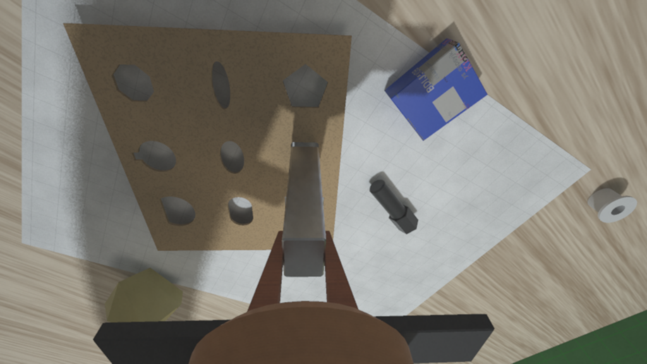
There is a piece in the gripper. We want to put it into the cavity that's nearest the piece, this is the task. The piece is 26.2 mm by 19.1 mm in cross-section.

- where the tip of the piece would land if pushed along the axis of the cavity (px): [304, 157]
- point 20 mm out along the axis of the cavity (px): [304, 173]
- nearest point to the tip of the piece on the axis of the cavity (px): [304, 164]
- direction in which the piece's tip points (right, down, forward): [-0.05, -0.56, 0.82]
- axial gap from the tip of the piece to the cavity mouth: 7 mm
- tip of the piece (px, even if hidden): [304, 162]
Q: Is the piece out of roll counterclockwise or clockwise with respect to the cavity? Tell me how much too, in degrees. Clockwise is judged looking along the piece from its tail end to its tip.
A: 0°
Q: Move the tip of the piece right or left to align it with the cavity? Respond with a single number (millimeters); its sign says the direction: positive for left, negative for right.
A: 0
